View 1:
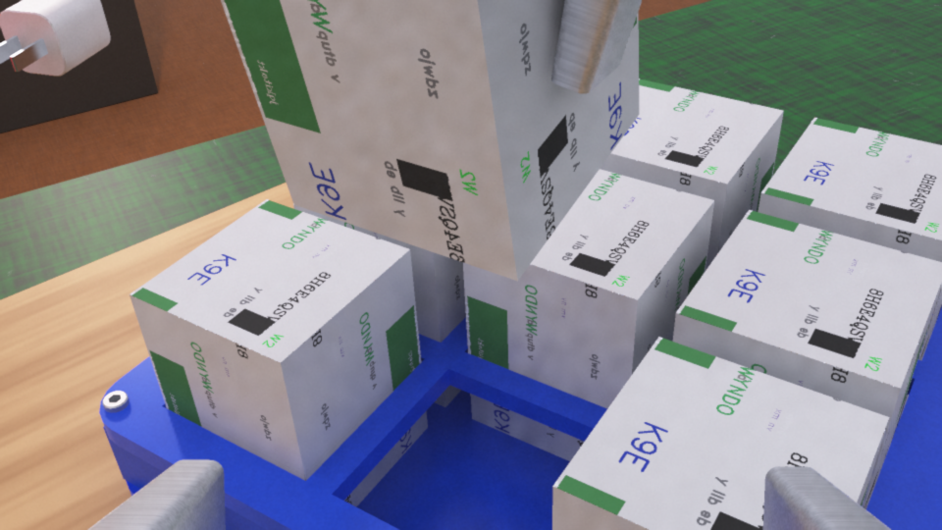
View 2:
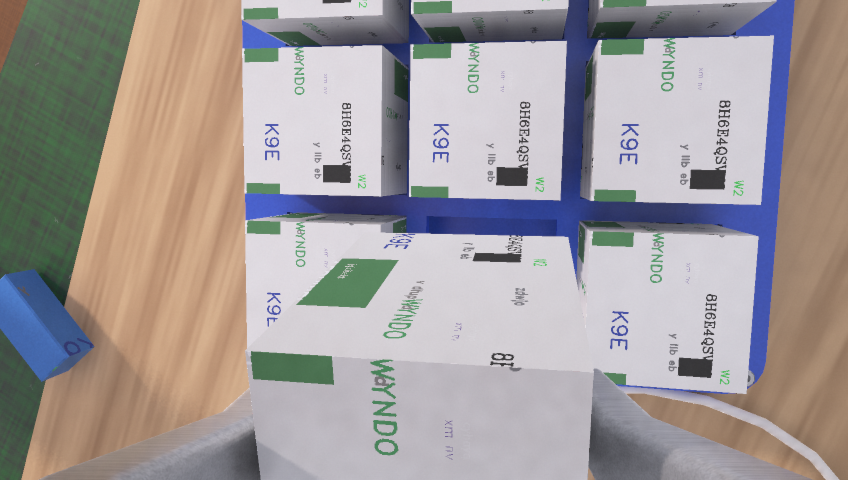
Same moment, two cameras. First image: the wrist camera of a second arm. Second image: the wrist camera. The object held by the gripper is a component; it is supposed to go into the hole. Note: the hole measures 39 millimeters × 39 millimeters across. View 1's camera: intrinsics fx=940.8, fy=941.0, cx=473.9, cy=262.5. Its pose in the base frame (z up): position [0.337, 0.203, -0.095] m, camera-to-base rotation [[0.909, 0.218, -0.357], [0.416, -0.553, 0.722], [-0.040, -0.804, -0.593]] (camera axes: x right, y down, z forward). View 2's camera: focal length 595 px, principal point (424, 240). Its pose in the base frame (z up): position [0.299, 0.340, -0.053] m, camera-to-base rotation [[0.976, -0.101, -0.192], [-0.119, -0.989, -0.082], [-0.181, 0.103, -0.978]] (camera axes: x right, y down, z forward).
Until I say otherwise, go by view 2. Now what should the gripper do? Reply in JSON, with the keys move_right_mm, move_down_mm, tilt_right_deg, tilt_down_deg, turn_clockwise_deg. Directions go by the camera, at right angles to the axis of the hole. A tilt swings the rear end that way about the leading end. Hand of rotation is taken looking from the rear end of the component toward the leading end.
{"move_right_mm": -0.1, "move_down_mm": 2.4, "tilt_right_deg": 0, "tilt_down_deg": -10, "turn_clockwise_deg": 1}
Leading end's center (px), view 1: (469, 159)
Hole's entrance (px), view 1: (477, 465)
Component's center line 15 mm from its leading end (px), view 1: (454, 74)
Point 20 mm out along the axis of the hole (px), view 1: (472, 388)
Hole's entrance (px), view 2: (488, 282)
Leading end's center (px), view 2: (464, 328)
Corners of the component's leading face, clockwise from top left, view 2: (365, 232), (568, 236), (560, 420), (374, 406)
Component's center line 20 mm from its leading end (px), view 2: (450, 379)
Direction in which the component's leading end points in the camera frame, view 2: [0.18, -0.28, 0.94]
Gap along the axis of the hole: 65.3 mm
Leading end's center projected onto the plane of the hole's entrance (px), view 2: (489, 274)
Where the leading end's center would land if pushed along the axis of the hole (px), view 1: (484, 457)
